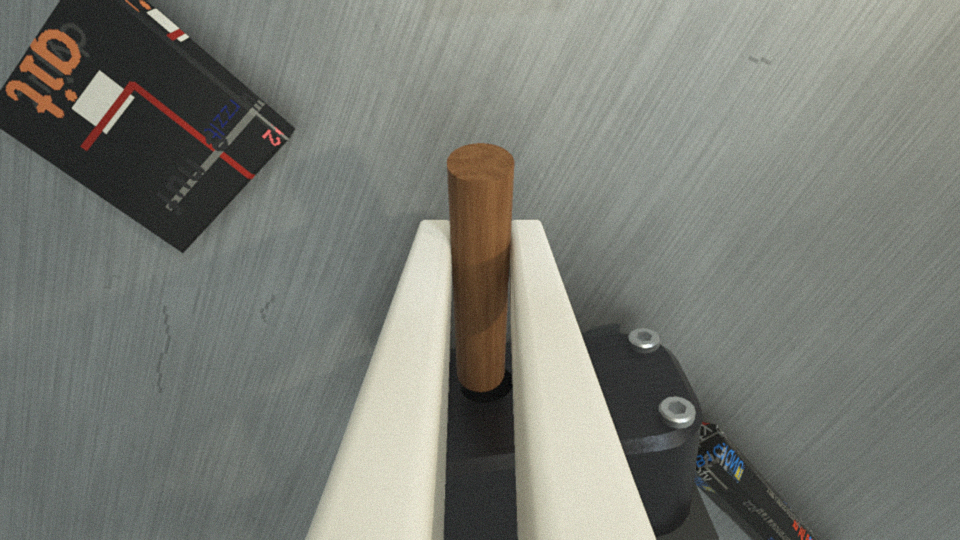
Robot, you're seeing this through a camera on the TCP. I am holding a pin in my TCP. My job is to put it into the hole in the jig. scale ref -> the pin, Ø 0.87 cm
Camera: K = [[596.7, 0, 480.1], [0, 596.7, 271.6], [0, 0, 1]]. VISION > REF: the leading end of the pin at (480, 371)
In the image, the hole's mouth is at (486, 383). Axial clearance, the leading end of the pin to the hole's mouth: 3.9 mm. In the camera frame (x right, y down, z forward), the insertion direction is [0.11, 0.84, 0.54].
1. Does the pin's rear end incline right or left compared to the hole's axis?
right
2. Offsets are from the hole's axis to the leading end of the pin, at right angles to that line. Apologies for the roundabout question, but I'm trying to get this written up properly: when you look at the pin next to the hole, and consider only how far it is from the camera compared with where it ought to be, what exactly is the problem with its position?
It's too close to the camera
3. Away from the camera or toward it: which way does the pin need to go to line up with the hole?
away
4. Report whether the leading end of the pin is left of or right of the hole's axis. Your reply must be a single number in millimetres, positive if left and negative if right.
0.8
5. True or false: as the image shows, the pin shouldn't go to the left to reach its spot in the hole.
True
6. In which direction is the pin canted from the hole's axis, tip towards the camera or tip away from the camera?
away
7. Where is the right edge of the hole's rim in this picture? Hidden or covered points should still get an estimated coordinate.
(513, 379)
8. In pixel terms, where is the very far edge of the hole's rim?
(483, 365)
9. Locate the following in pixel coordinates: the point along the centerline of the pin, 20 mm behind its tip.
(480, 298)
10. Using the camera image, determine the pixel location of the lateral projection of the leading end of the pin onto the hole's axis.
(484, 367)
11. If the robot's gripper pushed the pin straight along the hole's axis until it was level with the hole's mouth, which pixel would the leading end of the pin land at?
(482, 387)
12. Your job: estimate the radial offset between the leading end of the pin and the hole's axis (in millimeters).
1.3
